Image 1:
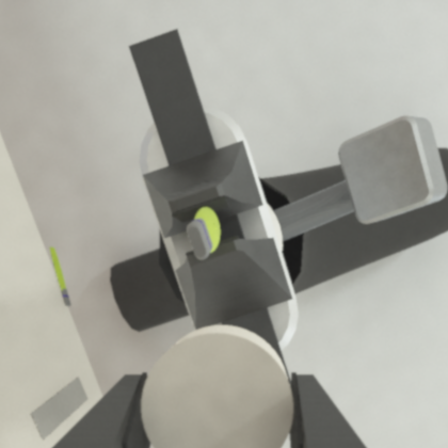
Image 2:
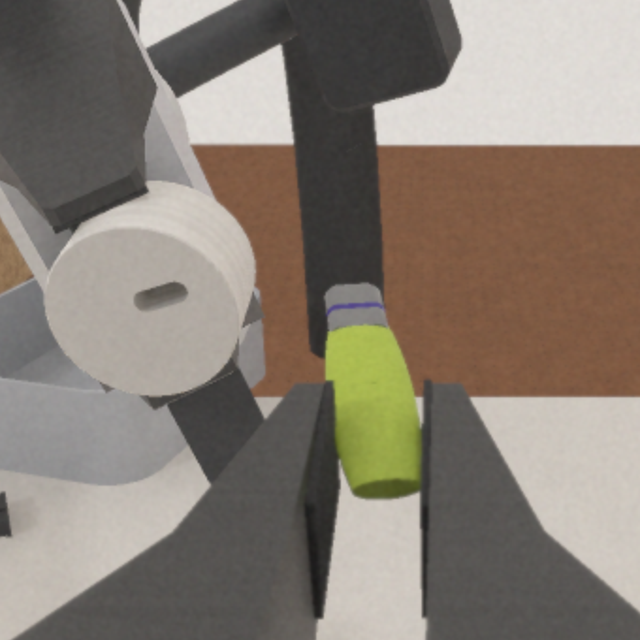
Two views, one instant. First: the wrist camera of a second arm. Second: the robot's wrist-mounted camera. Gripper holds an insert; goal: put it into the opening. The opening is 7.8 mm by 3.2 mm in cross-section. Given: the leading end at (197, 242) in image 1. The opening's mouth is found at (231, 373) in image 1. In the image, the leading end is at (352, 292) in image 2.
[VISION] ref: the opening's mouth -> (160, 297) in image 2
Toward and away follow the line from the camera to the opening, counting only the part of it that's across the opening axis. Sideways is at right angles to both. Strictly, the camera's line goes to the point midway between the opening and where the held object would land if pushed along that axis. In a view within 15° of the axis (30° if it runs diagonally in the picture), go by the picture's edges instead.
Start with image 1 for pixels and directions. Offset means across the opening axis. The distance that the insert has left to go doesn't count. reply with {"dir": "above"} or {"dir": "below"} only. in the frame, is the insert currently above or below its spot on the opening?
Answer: {"dir": "above"}
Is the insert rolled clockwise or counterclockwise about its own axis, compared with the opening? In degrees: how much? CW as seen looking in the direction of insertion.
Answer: 18 degrees clockwise
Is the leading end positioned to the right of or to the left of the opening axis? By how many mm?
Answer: 6.5 mm left
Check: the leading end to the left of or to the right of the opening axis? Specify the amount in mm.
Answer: 6.5 mm left
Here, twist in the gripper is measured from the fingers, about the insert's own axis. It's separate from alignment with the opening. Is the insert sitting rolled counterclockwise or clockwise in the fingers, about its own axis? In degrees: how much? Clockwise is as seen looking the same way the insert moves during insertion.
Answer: 0 degrees
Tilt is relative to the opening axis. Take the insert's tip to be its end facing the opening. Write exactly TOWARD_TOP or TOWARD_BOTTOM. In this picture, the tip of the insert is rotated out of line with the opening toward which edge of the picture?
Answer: TOWARD_BOTTOM
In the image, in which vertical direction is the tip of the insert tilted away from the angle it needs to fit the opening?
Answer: Down
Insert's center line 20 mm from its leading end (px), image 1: (205, 232)
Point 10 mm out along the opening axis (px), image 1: (232, 365)
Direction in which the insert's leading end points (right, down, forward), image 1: [-0.01, 0.32, -0.95]
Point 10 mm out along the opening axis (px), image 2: (143, 332)
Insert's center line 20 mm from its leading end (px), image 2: (364, 360)
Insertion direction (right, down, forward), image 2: [-0.01, -0.53, 0.85]
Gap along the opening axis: 2.0 mm
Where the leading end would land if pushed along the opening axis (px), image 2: (353, 285)
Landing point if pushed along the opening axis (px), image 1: (196, 241)
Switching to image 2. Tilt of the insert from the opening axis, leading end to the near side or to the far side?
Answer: Far side
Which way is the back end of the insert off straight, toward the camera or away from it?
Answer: Toward the camera, by 6°.
